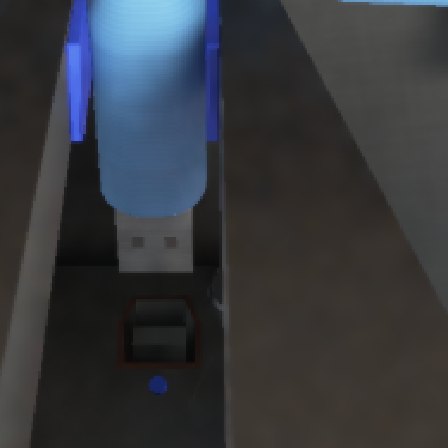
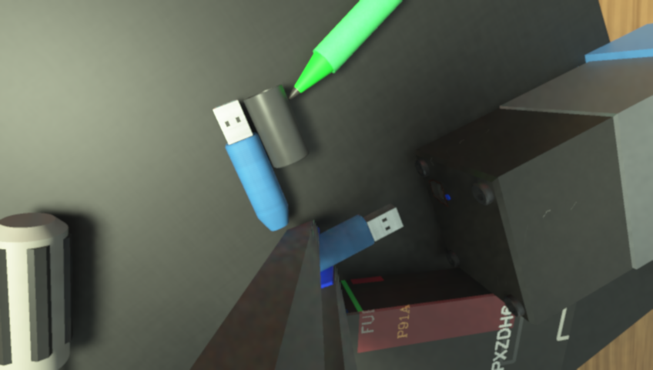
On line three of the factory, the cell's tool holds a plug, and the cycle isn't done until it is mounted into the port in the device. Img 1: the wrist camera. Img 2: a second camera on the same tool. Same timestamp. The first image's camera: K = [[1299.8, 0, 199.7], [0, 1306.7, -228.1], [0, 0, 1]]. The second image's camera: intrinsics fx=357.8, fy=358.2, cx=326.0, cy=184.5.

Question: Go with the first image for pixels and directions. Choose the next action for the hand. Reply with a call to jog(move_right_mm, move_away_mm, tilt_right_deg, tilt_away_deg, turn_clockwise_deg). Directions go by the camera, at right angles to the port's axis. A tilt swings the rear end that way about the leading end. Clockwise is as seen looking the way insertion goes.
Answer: jog(-0.1, 0.0, 0, 0, 0)
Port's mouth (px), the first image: (159, 331)
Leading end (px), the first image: (156, 243)
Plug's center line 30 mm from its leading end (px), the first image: (149, 62)
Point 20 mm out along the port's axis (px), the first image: (155, 232)
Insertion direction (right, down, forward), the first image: [0.00, 0.80, 0.60]
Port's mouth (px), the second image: (437, 191)
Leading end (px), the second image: (395, 213)
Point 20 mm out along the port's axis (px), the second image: (390, 216)
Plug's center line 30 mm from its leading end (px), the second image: (322, 251)
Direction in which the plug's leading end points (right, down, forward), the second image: [0.89, -0.44, 0.11]
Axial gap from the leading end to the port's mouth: 0.018 m
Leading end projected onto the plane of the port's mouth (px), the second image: (437, 191)
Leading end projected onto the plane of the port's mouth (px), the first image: (160, 331)
